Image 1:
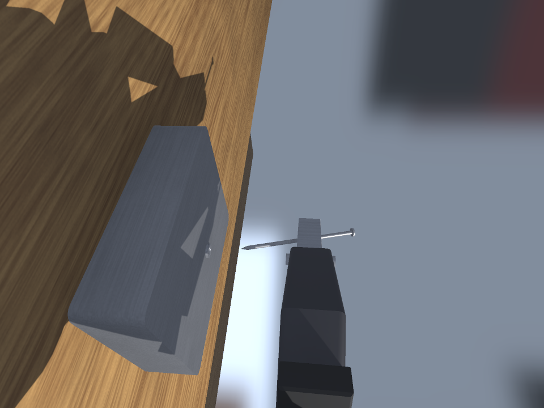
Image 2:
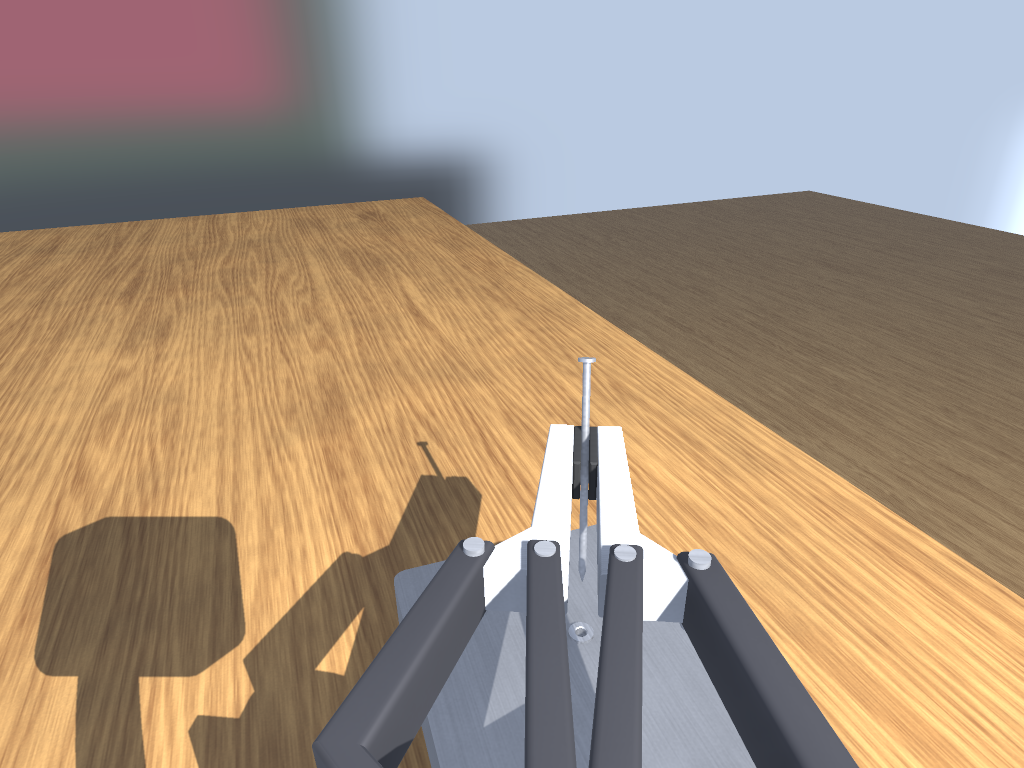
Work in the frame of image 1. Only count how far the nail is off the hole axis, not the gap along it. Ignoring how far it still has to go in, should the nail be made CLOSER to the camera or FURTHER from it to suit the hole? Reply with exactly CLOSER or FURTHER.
CLOSER

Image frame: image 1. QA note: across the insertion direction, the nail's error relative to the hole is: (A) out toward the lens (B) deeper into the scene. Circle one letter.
B

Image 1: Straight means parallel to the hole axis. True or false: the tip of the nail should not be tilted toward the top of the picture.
False

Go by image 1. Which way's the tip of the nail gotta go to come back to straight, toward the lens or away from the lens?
Away

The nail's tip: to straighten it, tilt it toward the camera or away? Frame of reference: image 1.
Away, by 14.8°.

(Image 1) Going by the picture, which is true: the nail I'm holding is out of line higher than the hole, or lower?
higher

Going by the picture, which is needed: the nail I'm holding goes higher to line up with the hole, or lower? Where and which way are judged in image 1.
lower
